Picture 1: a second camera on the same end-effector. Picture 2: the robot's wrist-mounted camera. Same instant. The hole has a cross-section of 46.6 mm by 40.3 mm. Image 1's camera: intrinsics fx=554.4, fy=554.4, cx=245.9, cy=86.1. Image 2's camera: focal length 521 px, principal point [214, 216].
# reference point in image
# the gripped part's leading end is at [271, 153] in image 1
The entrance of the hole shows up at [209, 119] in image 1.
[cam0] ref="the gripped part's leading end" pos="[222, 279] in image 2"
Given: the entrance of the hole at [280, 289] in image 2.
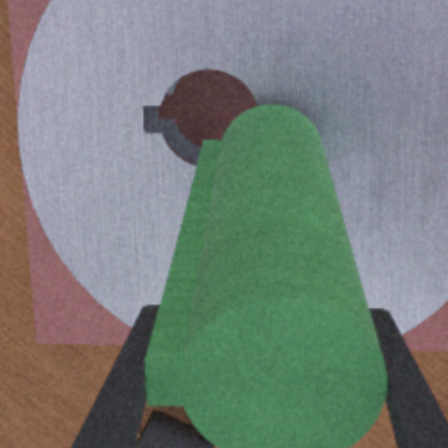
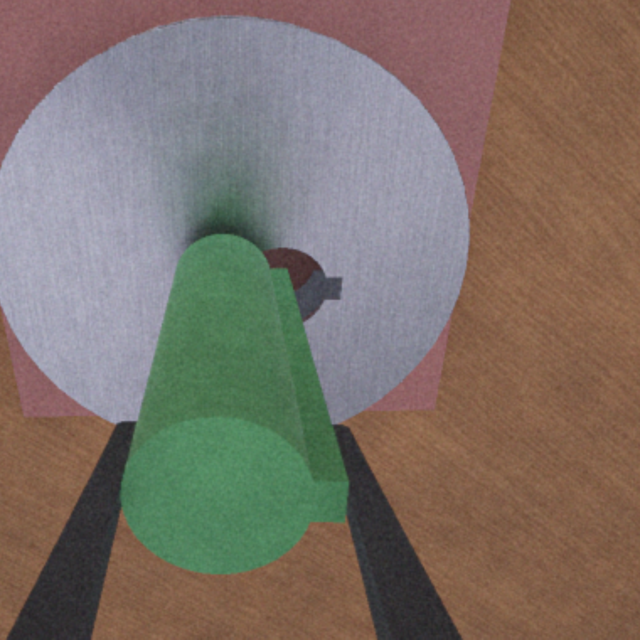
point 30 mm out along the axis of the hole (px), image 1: [198, 138]
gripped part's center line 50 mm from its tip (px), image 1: [274, 220]
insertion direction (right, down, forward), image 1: [0.05, -0.17, 0.98]
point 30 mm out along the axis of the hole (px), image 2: [289, 331]
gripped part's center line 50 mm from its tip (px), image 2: [221, 343]
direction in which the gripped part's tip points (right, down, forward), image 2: [0.02, -0.28, 0.96]
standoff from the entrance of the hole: 9.7 mm
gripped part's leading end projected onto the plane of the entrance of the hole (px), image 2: [222, 268]
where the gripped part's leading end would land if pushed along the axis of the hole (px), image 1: [271, 146]
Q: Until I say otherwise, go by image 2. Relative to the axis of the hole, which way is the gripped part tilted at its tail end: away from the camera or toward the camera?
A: toward
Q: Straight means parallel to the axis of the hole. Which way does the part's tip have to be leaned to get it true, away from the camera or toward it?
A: Toward
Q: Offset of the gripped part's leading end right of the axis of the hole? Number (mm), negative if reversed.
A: -23.2
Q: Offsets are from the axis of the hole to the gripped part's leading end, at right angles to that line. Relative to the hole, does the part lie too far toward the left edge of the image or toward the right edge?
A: It lies too far toward the left edge.
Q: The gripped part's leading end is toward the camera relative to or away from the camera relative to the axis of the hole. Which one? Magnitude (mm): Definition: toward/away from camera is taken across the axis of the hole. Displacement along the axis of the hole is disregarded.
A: toward, 14.0 mm
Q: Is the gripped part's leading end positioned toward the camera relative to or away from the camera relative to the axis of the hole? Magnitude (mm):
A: toward, 14.0 mm
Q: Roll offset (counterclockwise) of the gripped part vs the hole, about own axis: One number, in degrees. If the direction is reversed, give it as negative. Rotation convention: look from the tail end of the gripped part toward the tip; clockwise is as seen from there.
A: -1.2
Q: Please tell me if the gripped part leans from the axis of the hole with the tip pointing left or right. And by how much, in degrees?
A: right, 0.6°
